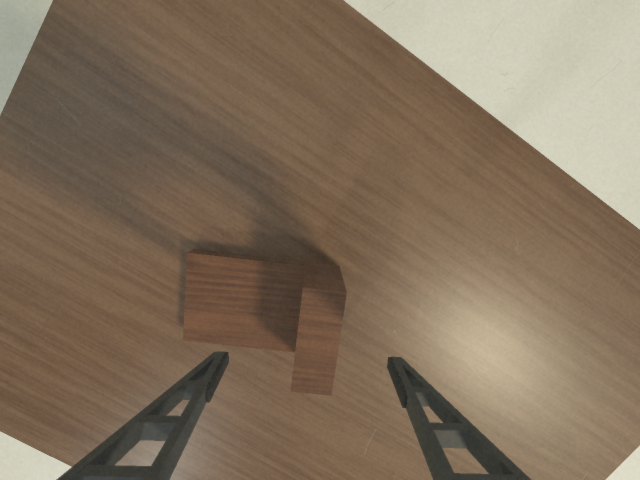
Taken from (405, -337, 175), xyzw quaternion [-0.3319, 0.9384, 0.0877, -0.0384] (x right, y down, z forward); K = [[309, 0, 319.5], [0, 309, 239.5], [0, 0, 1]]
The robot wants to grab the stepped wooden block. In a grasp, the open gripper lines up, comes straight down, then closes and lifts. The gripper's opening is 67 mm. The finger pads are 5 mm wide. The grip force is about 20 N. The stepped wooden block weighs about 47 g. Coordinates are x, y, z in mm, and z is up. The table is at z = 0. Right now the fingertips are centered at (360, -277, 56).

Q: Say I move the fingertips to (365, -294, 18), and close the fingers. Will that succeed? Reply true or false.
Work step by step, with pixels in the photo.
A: Open fingertips: (261, 288) and (386, 292)
Their height above the table: 18 mm
Way in: clear.
The fingers overlap it by 26 mm from their tips.
Width at the pads: 19 mm
Once gripped, the pads press on it about 5° from head-on.
Weight: about 47 g
Center of mass: (285, 312), 24 mm horizontally from the middle of where it's gripped
The pads can hold that.
Answer: true

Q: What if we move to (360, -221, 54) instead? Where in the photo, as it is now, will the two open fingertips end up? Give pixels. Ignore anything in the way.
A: (157, 442) and (305, 446)

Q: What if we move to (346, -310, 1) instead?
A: (309, 277) and (422, 282)
